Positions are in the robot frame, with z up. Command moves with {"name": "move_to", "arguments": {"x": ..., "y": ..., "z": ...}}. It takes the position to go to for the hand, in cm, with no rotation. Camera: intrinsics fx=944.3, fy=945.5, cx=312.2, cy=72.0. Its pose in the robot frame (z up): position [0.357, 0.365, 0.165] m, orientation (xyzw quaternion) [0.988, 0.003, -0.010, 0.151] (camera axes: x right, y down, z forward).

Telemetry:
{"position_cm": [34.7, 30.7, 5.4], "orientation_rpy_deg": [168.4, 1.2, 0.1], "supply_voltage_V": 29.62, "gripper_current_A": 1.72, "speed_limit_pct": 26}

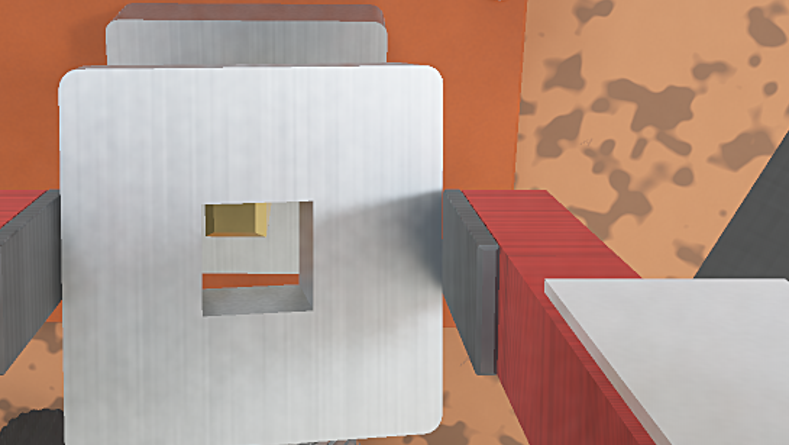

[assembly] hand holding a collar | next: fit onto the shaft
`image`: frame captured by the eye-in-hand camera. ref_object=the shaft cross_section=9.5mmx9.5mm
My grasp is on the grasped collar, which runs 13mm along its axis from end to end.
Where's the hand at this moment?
[34.7, 30.7, 5.4]
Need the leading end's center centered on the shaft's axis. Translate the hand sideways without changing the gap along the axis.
{"name": "move_to", "arguments": {"x": 34.4, "y": 30.5, "z": 5.4}}
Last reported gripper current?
1.72 A
